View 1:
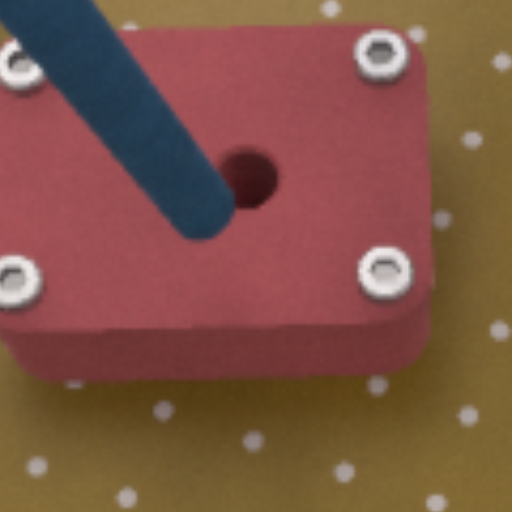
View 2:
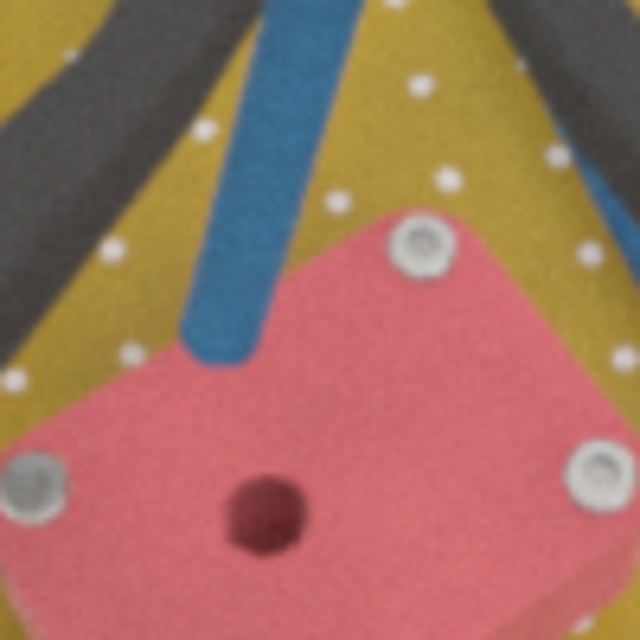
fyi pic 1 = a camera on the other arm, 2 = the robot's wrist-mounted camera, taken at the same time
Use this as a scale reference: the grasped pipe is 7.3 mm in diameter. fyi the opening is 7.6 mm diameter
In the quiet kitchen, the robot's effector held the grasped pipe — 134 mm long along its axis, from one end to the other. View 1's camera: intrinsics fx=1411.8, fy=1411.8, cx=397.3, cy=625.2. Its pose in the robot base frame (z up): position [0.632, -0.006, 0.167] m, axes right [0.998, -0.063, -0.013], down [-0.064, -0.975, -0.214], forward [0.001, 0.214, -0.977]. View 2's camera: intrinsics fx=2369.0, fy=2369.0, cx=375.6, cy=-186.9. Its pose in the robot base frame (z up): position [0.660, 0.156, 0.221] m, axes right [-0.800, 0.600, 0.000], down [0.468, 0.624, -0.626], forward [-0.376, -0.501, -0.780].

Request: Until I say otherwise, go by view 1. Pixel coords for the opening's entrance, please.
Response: (246, 177)

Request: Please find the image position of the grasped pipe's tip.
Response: (203, 209)

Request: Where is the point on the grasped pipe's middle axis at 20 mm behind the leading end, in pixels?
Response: (121, 105)

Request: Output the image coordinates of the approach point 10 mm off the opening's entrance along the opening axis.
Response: (235, 130)

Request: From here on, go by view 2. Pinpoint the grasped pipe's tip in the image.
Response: (219, 333)

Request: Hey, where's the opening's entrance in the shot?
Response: (266, 512)

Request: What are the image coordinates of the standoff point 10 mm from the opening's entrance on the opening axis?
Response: (261, 466)

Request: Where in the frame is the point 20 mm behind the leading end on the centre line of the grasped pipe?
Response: (258, 198)

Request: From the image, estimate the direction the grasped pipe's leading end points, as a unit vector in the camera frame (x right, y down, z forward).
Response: [-0.20, 0.71, 0.68]

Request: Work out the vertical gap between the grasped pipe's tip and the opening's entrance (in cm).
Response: 1.3

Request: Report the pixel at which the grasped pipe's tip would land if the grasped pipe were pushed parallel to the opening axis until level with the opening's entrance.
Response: (227, 398)

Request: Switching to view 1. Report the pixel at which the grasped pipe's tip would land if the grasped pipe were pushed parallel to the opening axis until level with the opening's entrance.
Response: (220, 266)

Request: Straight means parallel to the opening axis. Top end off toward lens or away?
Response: away

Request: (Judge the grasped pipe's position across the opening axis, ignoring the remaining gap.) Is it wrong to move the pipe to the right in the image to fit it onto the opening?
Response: No

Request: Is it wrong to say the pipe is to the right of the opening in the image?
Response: Yes

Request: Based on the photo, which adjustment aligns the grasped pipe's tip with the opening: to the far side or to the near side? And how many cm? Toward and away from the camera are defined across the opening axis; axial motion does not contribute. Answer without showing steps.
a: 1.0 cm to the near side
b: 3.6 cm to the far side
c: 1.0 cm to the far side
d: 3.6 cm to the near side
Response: c

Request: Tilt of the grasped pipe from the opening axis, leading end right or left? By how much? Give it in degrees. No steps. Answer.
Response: 13.5 degrees right

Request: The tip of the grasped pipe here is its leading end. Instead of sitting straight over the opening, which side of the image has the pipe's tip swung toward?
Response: Right
